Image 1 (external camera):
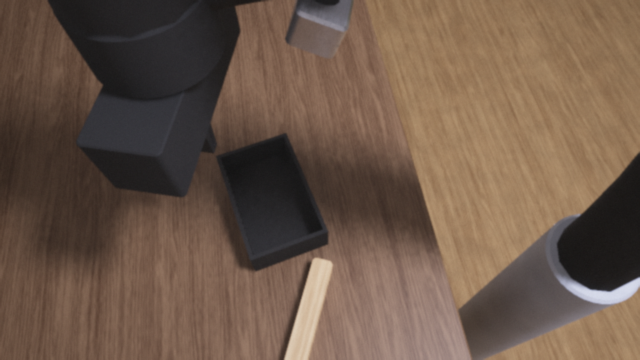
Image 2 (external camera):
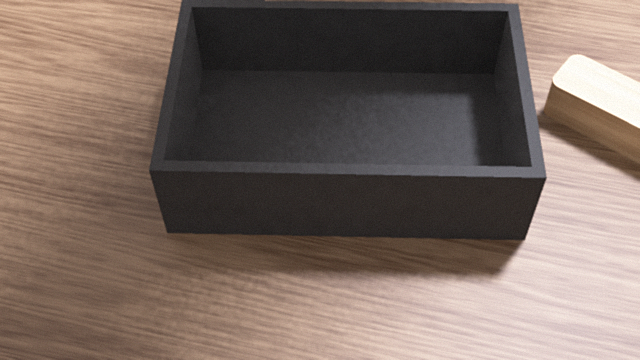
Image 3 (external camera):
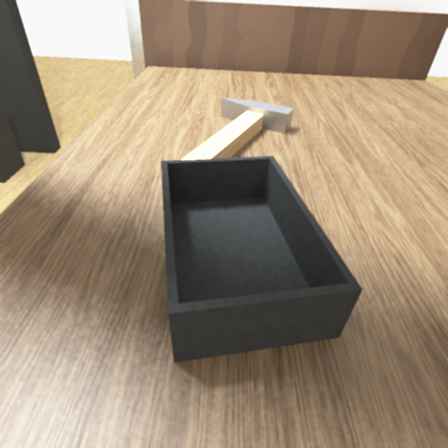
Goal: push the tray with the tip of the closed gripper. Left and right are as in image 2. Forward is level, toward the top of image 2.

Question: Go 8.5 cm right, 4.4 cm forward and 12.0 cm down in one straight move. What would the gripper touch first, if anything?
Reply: Nothing
